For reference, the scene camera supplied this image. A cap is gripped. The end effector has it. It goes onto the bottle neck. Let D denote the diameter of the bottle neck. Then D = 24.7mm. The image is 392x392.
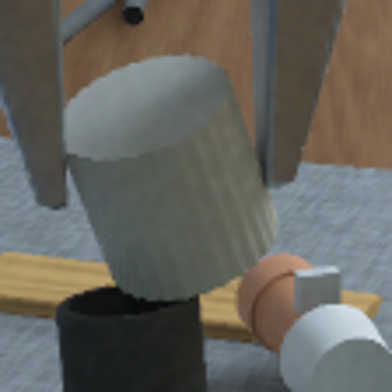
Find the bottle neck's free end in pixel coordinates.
x=127, y=300
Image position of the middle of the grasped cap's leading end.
x=194, y=245
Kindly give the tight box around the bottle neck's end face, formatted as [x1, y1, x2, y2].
[58, 281, 196, 319]
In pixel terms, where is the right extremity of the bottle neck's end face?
x=196, y=292
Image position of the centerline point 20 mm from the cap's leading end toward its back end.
x=160, y=154
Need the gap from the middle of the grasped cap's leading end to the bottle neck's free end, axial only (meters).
0.0063
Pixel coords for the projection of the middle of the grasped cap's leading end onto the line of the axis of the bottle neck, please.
x=124, y=264
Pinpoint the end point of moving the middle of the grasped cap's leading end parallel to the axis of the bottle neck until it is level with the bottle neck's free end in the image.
x=197, y=280
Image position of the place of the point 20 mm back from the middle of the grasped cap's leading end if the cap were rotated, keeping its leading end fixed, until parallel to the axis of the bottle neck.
x=184, y=134
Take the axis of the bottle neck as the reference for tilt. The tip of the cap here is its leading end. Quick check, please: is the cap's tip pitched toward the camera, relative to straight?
No
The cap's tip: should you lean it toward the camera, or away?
toward
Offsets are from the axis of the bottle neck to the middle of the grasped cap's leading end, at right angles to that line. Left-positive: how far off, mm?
-12.3 mm
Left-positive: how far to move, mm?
12.3 mm
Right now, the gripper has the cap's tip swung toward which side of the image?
Right
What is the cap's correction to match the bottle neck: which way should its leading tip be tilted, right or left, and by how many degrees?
Left, 12.9 degrees
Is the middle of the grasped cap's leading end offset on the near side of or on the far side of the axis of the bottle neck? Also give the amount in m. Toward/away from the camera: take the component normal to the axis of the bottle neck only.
Hard to tell from this view: probably between 0.0050 m to the far side and 0.0160 m to the far side. A closer look or another angle would help.
